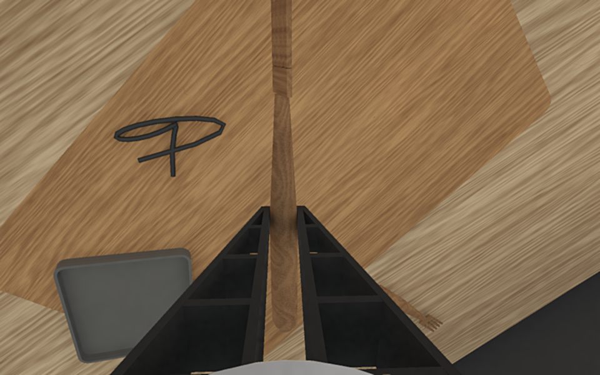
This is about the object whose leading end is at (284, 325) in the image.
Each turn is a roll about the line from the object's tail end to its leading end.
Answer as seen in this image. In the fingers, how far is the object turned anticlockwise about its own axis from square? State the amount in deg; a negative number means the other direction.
17
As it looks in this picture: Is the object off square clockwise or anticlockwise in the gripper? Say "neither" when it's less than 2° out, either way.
Anticlockwise
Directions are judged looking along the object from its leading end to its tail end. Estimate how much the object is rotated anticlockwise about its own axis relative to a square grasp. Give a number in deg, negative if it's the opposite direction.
-17
